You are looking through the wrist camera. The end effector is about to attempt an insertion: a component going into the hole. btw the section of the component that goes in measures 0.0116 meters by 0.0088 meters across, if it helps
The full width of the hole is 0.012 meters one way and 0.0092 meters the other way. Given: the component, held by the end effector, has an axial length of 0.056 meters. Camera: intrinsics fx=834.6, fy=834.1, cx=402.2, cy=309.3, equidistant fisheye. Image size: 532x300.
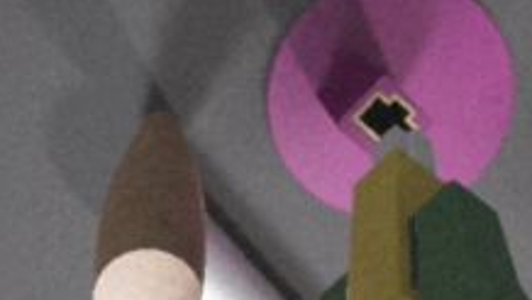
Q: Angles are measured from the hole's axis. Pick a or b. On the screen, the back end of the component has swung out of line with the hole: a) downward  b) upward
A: a
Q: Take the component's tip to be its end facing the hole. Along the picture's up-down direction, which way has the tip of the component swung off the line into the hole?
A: Upward
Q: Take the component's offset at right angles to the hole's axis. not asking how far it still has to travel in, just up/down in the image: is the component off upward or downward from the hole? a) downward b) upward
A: a
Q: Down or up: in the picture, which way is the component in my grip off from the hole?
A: down
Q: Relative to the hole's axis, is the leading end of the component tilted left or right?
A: Right
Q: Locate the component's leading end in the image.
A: [405, 149]
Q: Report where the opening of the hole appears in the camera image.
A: [386, 123]
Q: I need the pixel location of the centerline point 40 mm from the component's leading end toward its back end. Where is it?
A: [408, 272]
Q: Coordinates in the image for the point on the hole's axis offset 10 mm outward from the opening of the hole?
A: [396, 135]
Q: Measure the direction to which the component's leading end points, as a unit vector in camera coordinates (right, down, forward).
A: [-0.01, -0.68, 0.73]
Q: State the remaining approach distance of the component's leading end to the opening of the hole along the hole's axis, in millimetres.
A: 17.2 mm
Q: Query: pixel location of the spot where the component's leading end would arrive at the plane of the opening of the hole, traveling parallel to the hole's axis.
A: [386, 129]
